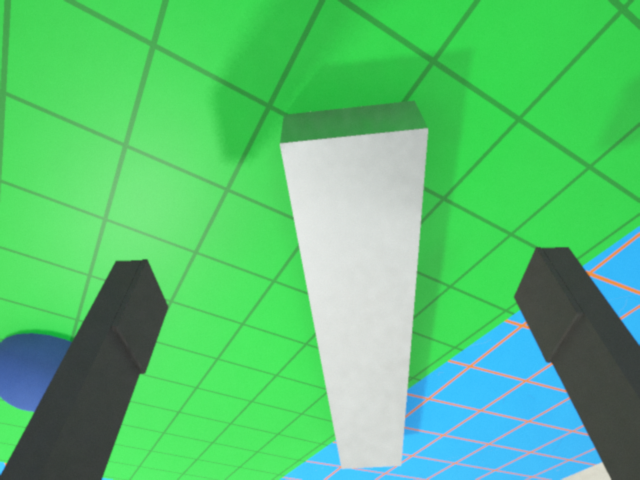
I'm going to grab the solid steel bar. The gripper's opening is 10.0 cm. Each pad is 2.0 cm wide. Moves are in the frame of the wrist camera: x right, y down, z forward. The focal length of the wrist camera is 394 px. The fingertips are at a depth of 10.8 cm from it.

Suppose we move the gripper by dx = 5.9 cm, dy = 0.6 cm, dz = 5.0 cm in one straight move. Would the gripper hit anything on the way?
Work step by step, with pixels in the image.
Path of the gripper's tip: (340, 278) to (481, 280)
Height above the table: 3.7 cm to 0.4 cm
After 5.2 cm, a finger hits the solid steel bar at (304, 271).
Answer: Yes.

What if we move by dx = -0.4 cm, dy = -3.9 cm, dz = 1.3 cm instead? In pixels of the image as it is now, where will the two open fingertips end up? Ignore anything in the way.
(165, 152) and (489, 141)
